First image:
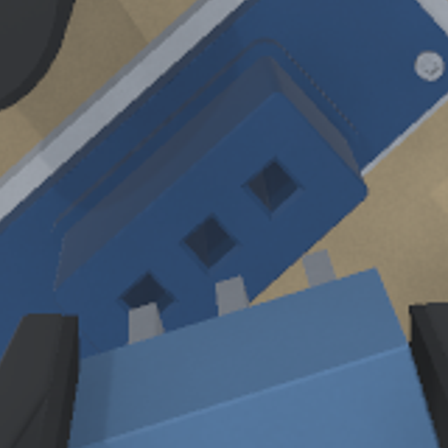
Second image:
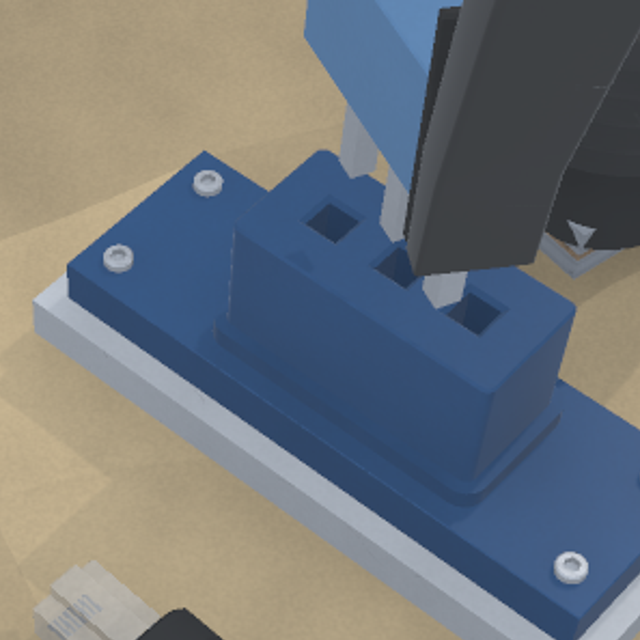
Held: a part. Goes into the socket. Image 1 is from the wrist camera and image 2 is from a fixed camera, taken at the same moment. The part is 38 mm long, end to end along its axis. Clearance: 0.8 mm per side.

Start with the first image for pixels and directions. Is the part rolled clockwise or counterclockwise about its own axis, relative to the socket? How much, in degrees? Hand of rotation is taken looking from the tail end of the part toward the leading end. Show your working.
Across its leading end, its midline runs from [133, 323] to [330, 261]
Matched to the socket, that would run from [155, 362] to [308, 222]
So it's rolled about 25° clockwise
=> 25 degrees clockwise

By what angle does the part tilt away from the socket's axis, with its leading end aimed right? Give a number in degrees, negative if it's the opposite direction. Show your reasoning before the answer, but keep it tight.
Leading end at [232, 292]
30 mm back along its center line: [249, 415]
If it were straight, that would be at [247, 417]
The difference has a component of 2.3 px right
At about 9.14 px/mm, that's 2.3 / 9.14 = 0.3 mm
Its tail end leans asin(0.3 / 30) = 1° that way, so its leading end points left
=> -1

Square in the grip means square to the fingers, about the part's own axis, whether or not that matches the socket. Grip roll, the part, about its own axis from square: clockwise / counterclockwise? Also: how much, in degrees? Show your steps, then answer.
Across its leading end, its midline runs from [133, 323] to [330, 261]
Square in the fingers, that would run from [128, 296] to [335, 288]
So it's rolled about 15° counterclockwise
=> 15 degrees counterclockwise

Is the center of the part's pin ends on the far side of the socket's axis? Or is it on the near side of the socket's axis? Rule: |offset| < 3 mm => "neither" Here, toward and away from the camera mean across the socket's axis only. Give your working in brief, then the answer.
The first image: leading end at [232, 292], socket at [210, 245]
The second image: leading end at [398, 228], socket at [402, 264]
Let g be the gap along the axis, d the offset away from the first image's camera, and s the offset to the right in the first image
s ≈ 2.2 mm
In the first image it looks 6.0 mm out along the axis: 0.39 g + 0.92 d - 0.01 s = 6.0
In the second image it looks 4.4 mm out along the axis: 0.67 g - 0.3 d - 0.68 s = 4.4
Solving: g = 9.9 mm, d = 2.4 mm
=> neither

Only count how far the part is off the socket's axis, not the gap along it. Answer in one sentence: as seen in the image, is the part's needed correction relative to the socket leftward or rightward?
Its needed correction is leftward.

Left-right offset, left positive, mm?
-2.2 mm
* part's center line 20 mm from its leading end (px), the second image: [418, 117]
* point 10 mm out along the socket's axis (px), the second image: [411, 213]
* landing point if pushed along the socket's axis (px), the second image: [389, 279]
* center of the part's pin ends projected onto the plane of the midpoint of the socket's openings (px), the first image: [228, 260]

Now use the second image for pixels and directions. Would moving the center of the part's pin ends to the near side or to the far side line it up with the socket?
far side

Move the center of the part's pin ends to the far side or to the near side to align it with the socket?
far side
